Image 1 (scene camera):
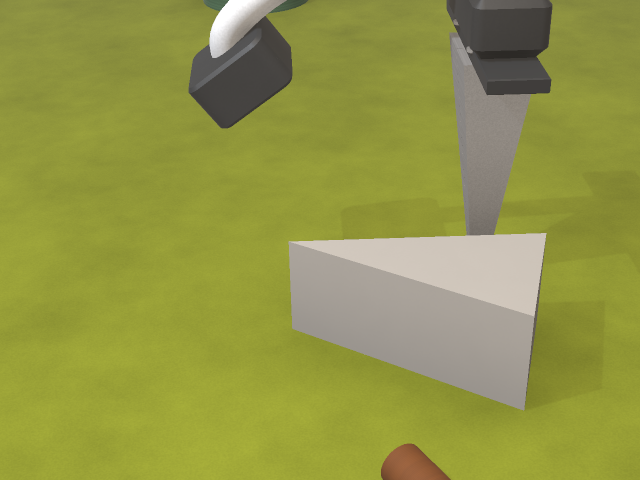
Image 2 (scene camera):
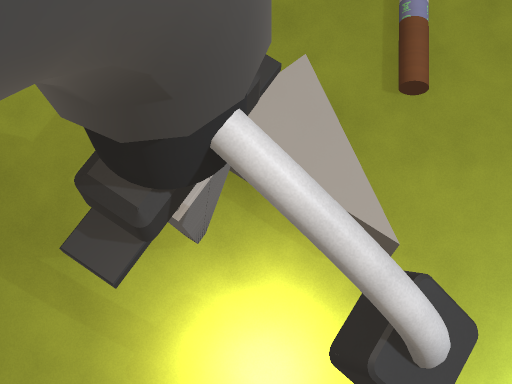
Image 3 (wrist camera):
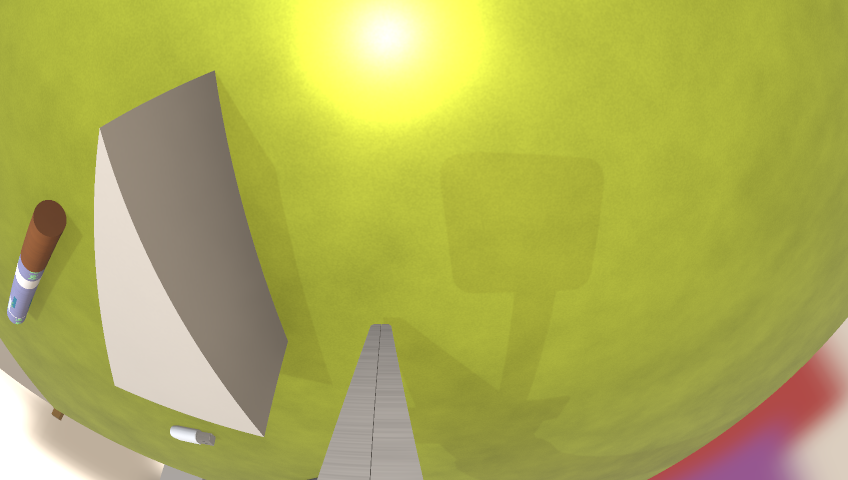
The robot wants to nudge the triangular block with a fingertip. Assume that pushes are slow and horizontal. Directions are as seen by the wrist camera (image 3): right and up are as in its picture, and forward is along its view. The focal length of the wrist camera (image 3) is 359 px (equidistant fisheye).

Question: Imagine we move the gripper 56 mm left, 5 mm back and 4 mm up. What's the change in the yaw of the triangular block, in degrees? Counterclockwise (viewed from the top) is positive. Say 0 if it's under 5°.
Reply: -24

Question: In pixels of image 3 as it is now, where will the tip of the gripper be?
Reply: [228, 314]

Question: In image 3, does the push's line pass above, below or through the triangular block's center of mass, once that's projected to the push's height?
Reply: Below it
